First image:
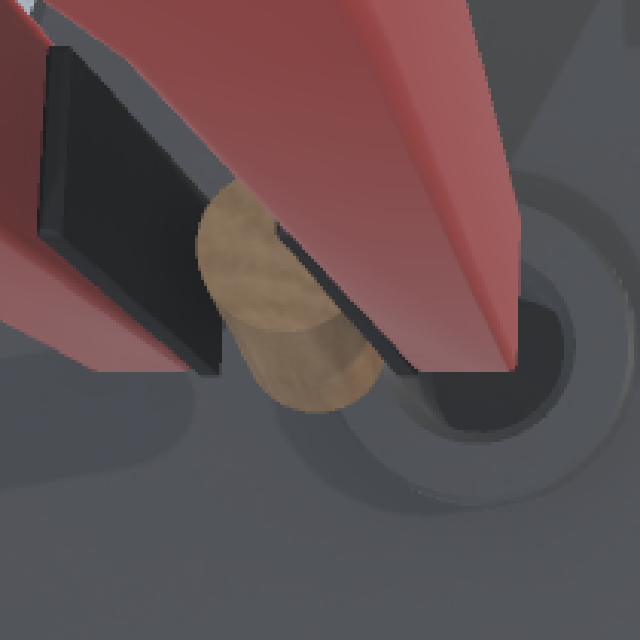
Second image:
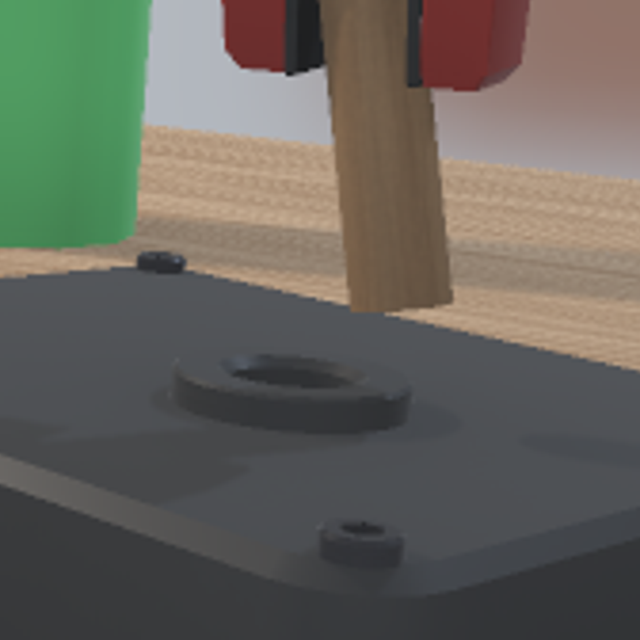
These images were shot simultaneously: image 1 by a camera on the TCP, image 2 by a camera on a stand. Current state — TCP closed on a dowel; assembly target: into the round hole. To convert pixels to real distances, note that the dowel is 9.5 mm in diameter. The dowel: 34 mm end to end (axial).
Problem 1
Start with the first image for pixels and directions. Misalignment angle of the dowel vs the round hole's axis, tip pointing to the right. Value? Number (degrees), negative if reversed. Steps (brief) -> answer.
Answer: Tip at (315, 345)
30 mm back along its center line: (287, 261)
If it were straight, that would be at (186, 259)
The difference has a component of 98.2 px to the right
At about 17.31 px/mm, that's 98.2 / 17.31 = 5.7 mm
Its rear end leans asin(5.7 / 30) = 11° that way, so its tip points to the left
=> -11
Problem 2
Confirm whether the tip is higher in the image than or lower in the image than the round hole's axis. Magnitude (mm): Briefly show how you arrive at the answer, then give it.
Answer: Tip at (315, 345), round hole at (477, 346)
Gap along the axis ≈ 7.4 mm
Pushed straight in, it lands at (341, 362)
Its miss has a component of 15.9 px toward the bottom of the picture
Scale that way ≈ 13.69 px/mm
Offset = 15.9 / 13.69 = 1.2 mm
=> lower, 1.2 mm
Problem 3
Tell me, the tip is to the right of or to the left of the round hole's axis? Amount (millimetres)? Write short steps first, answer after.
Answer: Tip at (315, 345), round hole at (477, 346)
Gap along the axis ≈ 7.4 mm
Pushed straight in, it lands at (341, 362)
Its miss has a component of 136.2 px to the left
Scale that way ≈ 13.8 px/mm
Offset = 136.2 / 13.8 = 9.9 mm
=> left, 9.9 mm
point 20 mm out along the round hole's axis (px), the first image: (420, 295)
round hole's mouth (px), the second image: (292, 371)
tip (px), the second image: (401, 306)
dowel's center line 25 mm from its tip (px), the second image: (374, 34)
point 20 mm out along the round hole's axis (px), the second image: (308, 158)
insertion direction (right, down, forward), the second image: [-0.07, 1.00, 0.07]
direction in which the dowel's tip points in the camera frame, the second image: [0.10, 0.99, -0.03]
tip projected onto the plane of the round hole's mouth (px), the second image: (395, 386)
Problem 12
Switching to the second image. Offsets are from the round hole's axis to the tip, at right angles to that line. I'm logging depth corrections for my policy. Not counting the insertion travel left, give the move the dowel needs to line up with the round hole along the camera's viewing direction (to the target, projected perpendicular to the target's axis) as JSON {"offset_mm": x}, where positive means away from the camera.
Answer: {"offset_mm": 2.7}
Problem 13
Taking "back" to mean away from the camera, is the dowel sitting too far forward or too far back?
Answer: too far forward
